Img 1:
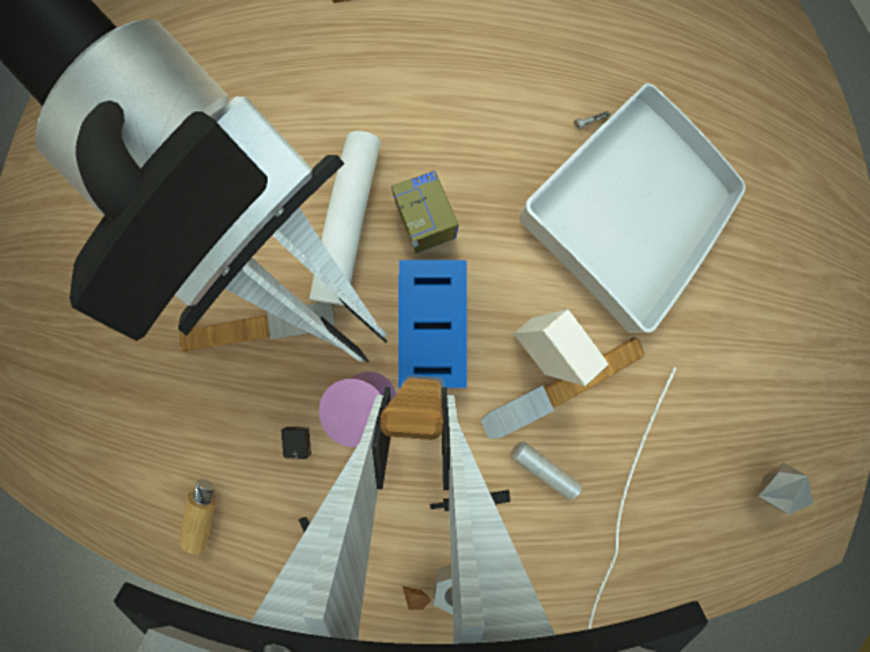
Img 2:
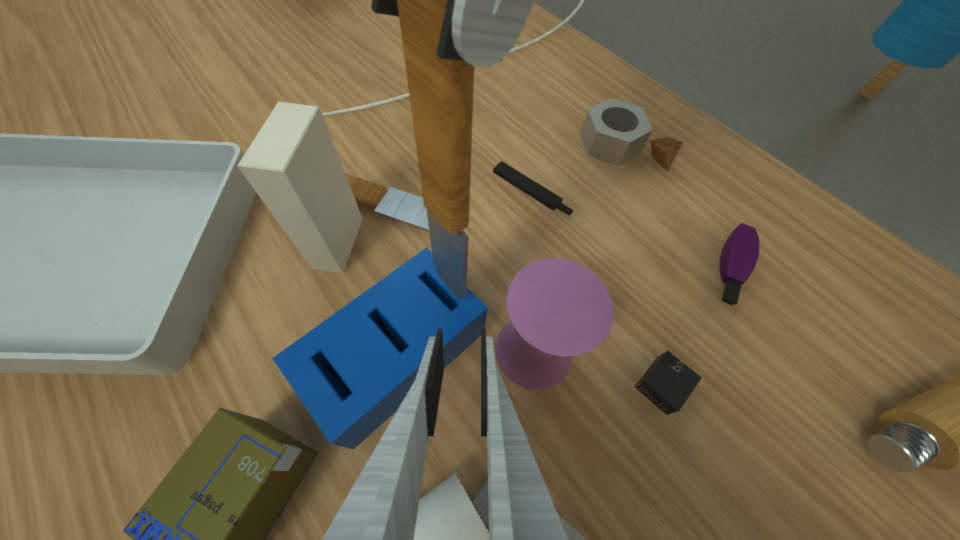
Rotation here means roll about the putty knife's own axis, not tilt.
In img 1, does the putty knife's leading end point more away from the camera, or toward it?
Away

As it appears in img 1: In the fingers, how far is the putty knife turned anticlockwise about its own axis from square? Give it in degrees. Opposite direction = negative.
-4.0
